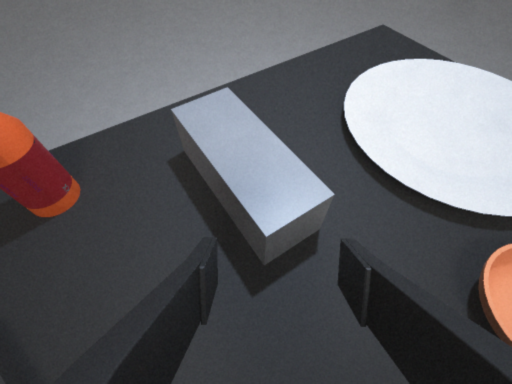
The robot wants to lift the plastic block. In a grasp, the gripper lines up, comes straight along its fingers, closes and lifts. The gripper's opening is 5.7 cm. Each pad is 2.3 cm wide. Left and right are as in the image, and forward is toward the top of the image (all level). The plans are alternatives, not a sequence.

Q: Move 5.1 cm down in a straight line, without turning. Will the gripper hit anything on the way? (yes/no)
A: no

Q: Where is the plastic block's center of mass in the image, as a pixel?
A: (244, 168)

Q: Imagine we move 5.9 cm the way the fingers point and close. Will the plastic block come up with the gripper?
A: No.
